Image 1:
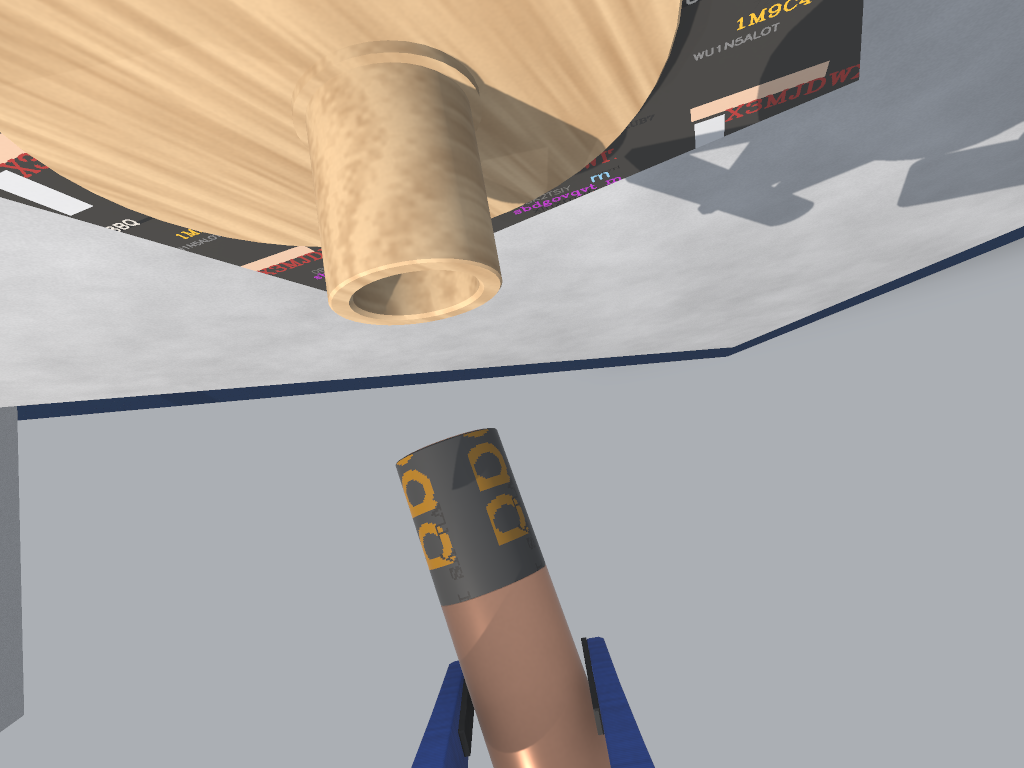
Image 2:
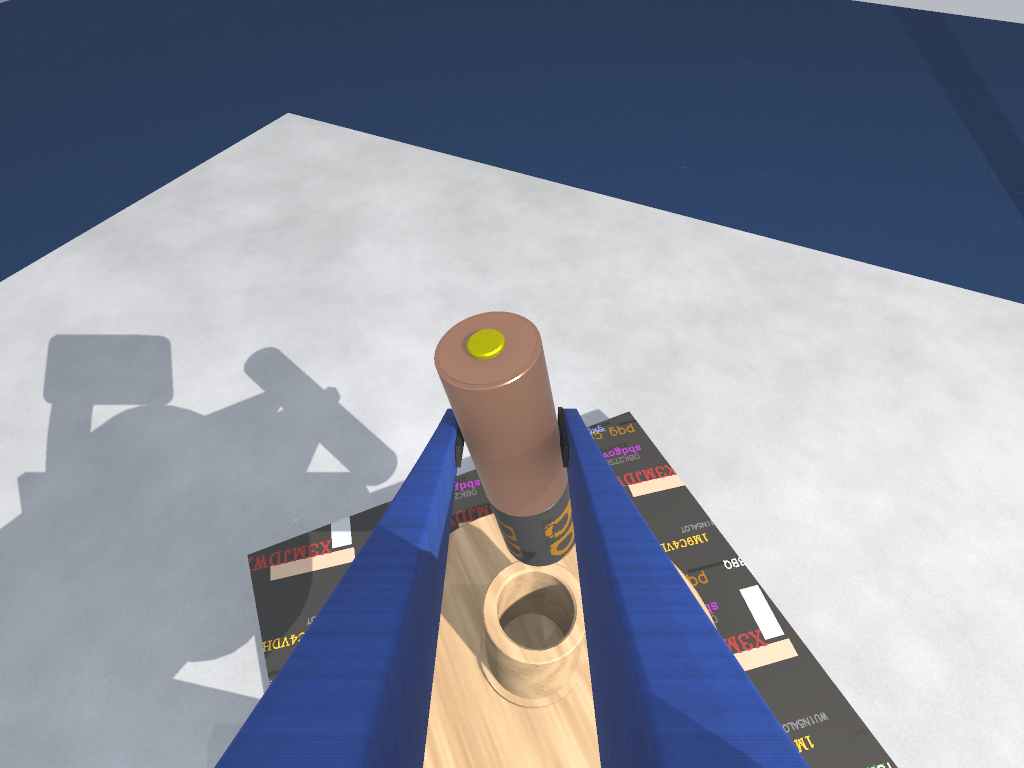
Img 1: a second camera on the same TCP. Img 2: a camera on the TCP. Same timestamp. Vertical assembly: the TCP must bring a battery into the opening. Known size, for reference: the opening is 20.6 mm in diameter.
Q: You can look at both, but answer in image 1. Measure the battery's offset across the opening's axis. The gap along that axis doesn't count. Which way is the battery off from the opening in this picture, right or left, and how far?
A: Right, 0.8 mm

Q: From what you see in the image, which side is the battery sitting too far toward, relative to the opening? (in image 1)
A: The right

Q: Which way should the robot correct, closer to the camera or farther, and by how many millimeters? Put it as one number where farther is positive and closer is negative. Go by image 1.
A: -9.6 mm

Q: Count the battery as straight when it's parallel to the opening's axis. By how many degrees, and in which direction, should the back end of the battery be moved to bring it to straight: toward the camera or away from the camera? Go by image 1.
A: 2°, away from the camera

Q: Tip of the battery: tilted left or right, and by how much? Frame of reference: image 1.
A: Left by 10°

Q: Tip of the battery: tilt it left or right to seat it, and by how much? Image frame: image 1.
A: Right by 10°
